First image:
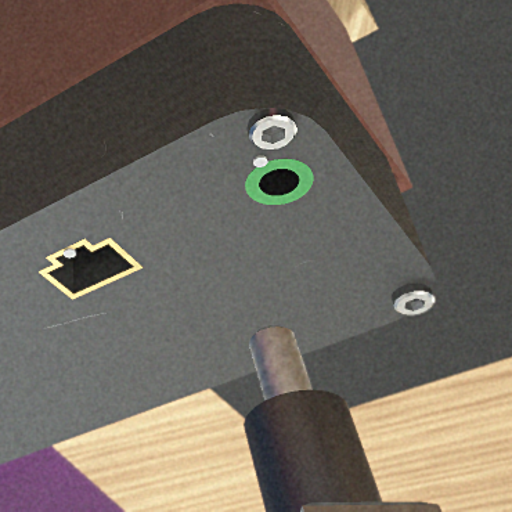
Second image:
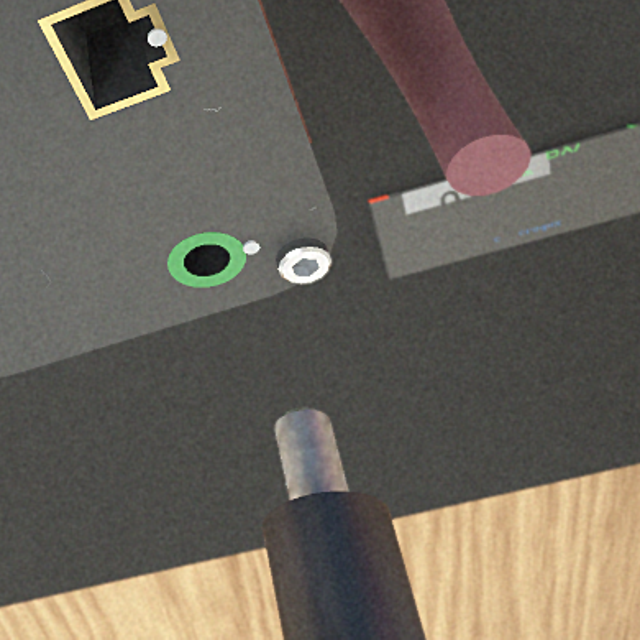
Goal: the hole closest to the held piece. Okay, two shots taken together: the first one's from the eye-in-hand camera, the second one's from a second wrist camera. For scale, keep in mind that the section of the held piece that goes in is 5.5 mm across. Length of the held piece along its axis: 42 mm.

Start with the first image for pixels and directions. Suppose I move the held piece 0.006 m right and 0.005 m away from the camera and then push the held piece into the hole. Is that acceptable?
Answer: No. Swing the held piece's back end 4° left, pivoting on its tip. Then make that move, and guide it straight in.
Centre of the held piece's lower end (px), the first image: [270, 334]
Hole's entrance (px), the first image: [279, 182]
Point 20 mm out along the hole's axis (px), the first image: [308, 293]
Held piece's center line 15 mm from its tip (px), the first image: [306, 452]
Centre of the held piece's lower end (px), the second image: [300, 417]
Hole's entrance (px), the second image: [206, 260]
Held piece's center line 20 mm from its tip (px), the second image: [348, 619]
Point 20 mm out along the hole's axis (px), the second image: [235, 390]
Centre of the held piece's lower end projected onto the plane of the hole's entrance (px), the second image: [247, 224]
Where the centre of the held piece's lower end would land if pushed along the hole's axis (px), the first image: [234, 169]

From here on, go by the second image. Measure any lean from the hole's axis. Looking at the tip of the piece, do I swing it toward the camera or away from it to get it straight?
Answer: Away

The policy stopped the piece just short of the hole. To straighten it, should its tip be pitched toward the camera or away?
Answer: Its tip should be pitched away from the camera.
